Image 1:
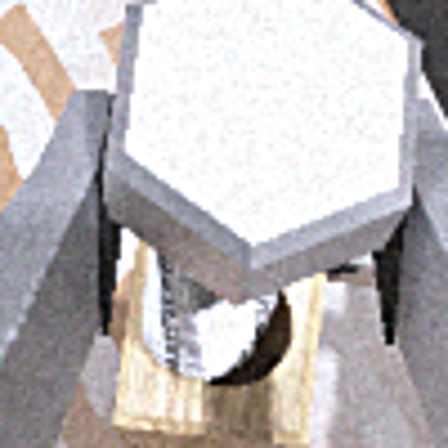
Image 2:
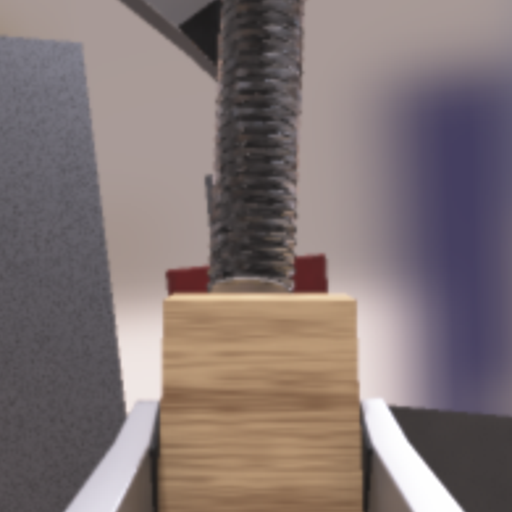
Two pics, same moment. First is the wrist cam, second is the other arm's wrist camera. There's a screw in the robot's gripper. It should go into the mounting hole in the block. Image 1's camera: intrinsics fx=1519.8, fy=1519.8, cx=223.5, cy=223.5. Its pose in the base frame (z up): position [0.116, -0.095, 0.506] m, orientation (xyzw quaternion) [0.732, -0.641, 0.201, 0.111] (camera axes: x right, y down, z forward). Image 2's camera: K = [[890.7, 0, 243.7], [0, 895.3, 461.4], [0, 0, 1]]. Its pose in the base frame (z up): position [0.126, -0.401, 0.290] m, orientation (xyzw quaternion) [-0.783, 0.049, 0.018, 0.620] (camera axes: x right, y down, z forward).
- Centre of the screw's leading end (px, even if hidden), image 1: (202, 320)
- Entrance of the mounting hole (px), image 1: (230, 324)
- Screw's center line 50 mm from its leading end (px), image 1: (227, 235)
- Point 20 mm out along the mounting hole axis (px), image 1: (232, 299)
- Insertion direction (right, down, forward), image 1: [-0.01, 0.25, 0.97]
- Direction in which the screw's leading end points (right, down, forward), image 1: [-0.08, 0.29, 0.95]
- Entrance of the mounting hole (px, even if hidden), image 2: (256, 318)
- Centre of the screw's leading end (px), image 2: (250, 297)
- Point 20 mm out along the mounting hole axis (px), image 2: (256, 233)
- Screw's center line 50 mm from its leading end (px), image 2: (259, 89)
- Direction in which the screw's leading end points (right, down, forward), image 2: [-0.04, 0.99, -0.16]
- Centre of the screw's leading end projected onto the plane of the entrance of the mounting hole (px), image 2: (250, 326)
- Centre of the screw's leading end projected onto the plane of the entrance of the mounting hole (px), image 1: (202, 328)
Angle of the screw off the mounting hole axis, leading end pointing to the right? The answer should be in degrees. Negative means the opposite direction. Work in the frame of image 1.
-4
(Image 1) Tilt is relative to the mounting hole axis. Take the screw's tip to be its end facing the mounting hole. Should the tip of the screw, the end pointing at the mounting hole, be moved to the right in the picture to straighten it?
Yes
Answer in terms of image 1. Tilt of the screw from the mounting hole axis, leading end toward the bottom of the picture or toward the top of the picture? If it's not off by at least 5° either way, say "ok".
ok
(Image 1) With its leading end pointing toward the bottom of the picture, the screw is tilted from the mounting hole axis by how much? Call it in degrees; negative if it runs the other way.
2
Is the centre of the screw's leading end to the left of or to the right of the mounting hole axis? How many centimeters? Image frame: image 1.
Left, 0.47 cm
